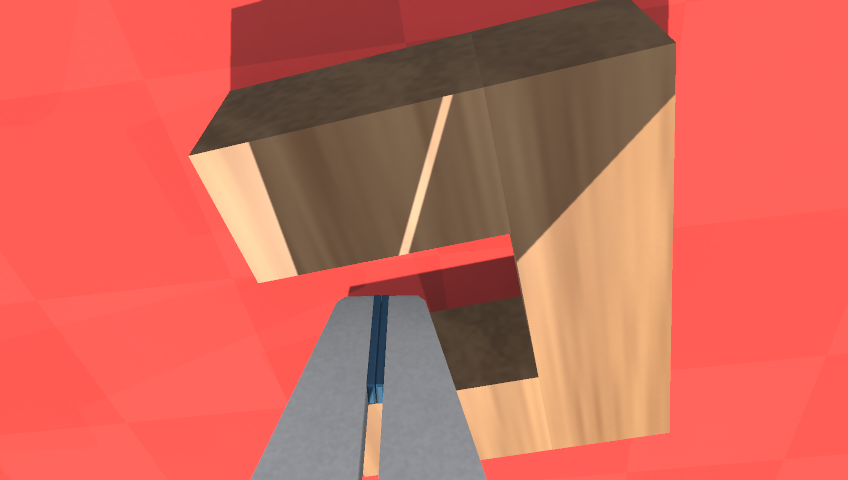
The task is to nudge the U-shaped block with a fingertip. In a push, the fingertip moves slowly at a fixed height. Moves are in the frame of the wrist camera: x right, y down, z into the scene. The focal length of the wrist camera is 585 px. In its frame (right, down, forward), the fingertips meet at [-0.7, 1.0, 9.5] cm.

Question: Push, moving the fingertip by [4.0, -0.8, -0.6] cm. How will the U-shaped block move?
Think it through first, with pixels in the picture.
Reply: The push goes from [382, 303] to [641, 254].
In the picture, it goes mostly right.
The center of mass is at [494, 274]. Projected to the push's height, it's at [495, 281].
The push's line passes through the center of mass.
Pushing right, through the center of mass, slides it with almost no turn.
Answer: It slides along with almost no turn.
